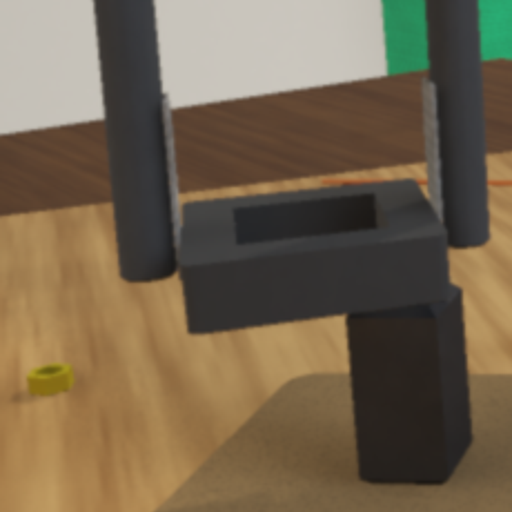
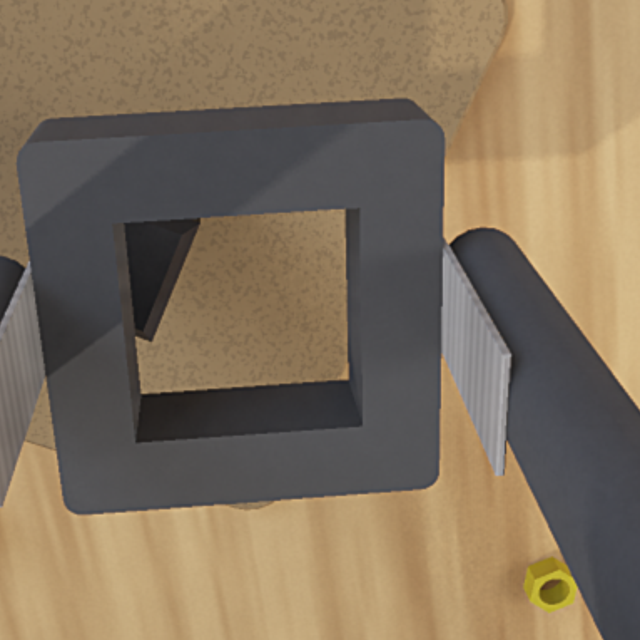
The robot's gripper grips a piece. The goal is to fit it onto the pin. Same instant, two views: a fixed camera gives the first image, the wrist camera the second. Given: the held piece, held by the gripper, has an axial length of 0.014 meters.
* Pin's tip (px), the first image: [404, 293]
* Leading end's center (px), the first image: [315, 281]
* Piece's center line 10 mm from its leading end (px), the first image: [311, 236]
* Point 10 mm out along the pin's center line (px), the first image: [401, 249]
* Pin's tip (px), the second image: [109, 265]
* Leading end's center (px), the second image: [239, 289]
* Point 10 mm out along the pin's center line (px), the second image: [103, 290]
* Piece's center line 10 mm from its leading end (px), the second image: [242, 317]
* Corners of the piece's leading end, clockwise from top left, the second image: [32, 118], [421, 96], [418, 436], [77, 462]
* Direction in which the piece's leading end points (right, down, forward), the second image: [-0.07, -0.36, 0.93]
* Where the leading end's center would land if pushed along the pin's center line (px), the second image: [238, 278]
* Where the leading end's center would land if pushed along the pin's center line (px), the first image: [317, 300]
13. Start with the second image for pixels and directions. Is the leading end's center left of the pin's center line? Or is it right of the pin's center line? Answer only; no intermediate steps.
Right
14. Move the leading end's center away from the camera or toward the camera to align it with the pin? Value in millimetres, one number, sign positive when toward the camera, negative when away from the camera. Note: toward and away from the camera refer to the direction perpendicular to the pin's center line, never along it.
0.6
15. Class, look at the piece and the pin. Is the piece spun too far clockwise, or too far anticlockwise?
anticlockwise
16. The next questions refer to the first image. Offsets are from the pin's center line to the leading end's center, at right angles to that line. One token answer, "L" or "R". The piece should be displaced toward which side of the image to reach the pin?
R
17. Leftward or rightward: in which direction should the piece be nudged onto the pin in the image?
Rightward
